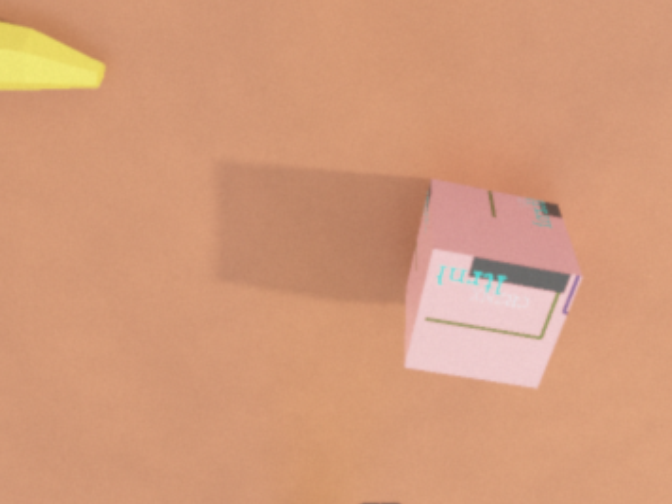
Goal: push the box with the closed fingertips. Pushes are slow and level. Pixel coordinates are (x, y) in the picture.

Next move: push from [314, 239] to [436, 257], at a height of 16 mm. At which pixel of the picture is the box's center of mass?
[483, 282]

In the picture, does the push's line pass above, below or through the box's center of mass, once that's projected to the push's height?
Through it

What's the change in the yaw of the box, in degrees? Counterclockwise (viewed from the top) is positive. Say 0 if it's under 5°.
0
